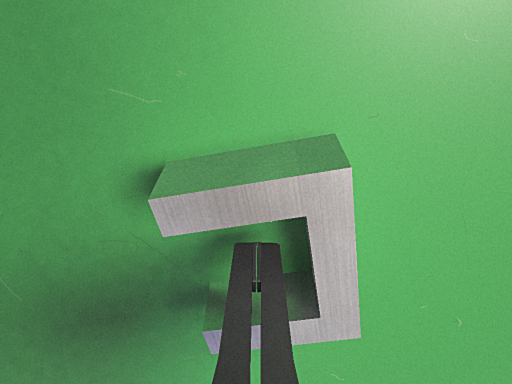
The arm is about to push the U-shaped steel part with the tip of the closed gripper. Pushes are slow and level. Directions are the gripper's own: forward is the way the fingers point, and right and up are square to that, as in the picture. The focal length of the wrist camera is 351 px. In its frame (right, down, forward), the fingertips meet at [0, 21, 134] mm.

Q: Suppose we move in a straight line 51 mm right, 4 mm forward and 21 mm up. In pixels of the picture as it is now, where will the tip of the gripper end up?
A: [403, 202]

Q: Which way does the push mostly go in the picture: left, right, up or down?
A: right

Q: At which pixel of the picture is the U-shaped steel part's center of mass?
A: [284, 251]

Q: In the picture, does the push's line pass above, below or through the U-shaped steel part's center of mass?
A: Above it

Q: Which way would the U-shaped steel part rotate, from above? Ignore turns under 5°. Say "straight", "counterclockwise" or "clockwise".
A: clockwise
